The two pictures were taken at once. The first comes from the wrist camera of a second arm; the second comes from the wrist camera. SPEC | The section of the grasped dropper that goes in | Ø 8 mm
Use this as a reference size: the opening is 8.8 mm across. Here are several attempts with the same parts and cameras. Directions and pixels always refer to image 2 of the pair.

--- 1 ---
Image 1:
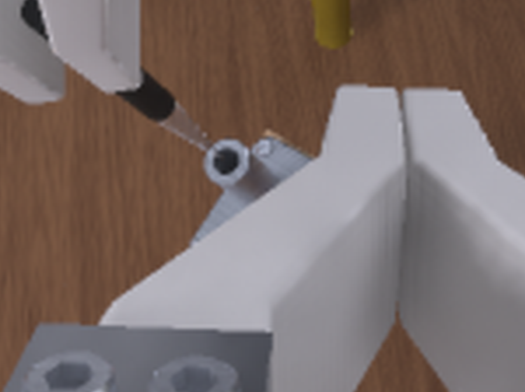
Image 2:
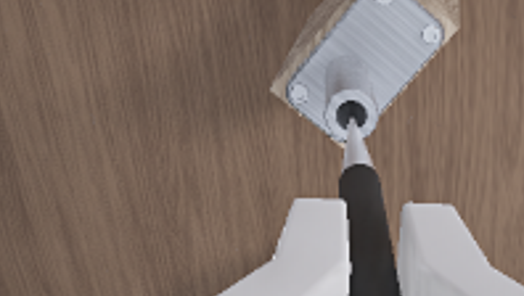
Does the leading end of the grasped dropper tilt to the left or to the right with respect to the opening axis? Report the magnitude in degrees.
0°

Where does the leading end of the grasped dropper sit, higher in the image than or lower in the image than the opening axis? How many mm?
0 mm

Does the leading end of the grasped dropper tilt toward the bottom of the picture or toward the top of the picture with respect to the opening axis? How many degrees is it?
0°

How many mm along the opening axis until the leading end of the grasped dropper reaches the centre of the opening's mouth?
Can't tell exactly at this size: roughly 0 to 18 mm. A closer look would help.

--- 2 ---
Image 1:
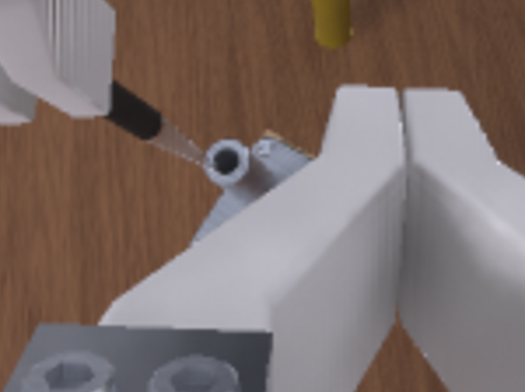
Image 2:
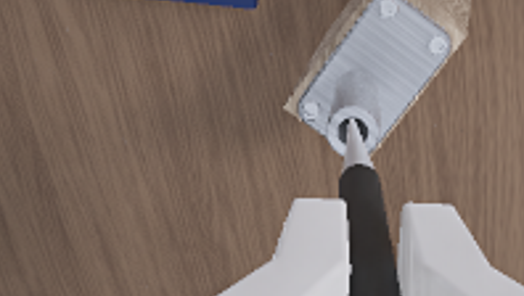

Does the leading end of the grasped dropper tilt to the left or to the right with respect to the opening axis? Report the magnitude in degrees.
Left, 3°

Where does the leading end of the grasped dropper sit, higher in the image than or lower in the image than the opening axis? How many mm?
Higher, 5 mm

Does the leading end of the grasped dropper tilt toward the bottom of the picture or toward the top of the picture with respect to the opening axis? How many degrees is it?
0°

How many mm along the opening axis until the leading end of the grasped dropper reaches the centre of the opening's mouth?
Can't tell exactly at this size: roughly 0 to 19 mm. A closer look would help.

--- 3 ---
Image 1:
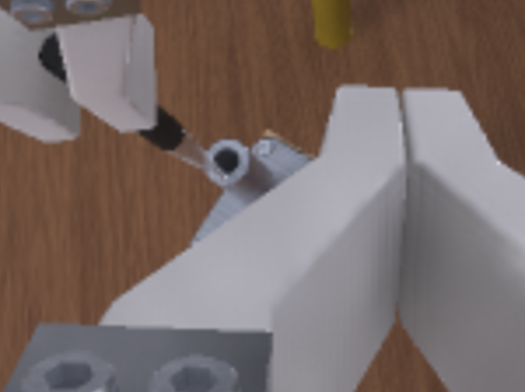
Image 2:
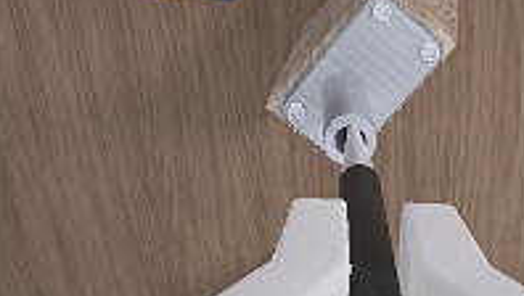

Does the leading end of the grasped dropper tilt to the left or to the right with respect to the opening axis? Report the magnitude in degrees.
Right, 1°

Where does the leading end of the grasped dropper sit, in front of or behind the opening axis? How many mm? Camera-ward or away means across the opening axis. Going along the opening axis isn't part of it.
In front, 6 mm

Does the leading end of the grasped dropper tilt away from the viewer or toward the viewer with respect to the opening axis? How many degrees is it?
Away, 1°
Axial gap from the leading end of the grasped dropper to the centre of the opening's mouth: 0 mm
